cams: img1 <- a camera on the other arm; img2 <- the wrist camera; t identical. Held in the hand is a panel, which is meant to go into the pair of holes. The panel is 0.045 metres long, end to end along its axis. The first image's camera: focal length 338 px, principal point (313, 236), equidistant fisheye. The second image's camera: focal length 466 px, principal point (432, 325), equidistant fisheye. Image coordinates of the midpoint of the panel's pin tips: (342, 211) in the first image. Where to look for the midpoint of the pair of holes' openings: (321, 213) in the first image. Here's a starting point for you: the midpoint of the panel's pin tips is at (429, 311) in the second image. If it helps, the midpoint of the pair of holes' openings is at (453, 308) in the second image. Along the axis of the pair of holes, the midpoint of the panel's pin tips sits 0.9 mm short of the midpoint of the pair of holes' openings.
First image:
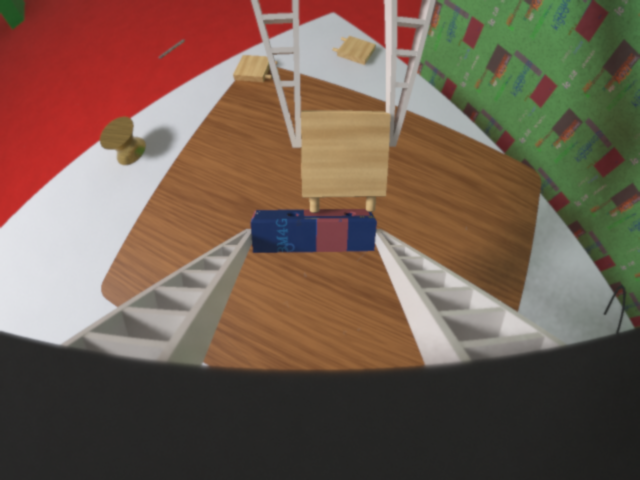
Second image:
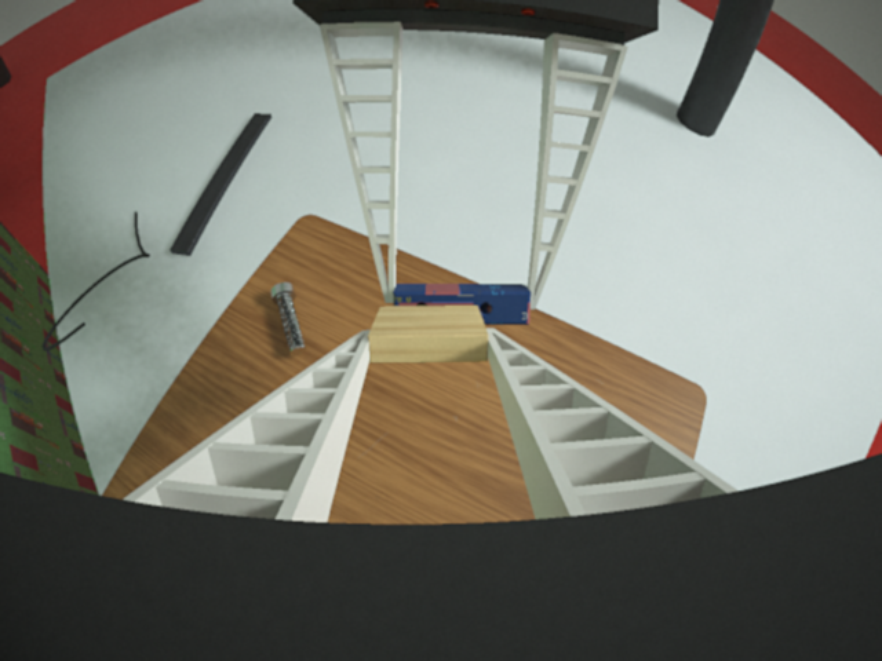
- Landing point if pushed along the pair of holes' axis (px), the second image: (429, 311)
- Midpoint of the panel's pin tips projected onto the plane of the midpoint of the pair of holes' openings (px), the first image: (342, 212)
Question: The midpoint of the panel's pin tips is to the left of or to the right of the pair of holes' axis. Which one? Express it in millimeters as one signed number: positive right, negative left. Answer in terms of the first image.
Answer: 9.7
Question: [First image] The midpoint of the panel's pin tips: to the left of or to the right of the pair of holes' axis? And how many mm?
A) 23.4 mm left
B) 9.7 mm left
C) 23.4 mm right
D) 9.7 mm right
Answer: D
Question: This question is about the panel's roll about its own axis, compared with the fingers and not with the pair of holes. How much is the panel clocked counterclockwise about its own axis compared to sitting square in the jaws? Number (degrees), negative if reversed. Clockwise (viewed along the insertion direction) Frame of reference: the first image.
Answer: 0
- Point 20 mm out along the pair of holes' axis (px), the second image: (455, 323)
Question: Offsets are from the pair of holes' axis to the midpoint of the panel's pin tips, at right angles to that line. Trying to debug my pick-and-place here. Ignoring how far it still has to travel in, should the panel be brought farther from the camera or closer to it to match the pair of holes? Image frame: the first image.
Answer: Closer
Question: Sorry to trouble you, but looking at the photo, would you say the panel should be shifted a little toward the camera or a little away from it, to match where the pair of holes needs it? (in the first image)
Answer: toward
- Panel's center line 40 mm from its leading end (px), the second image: (428, 343)
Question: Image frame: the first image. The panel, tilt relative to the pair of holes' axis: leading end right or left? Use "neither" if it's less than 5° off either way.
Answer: neither
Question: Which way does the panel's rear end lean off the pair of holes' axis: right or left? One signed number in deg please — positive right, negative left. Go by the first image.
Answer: -1
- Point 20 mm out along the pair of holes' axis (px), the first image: (322, 171)
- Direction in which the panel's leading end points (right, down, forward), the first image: [0.01, 0.90, 0.43]
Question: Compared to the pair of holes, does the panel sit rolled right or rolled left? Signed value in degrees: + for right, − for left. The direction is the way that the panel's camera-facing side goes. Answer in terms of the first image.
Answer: 0
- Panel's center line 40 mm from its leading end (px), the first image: (344, 123)
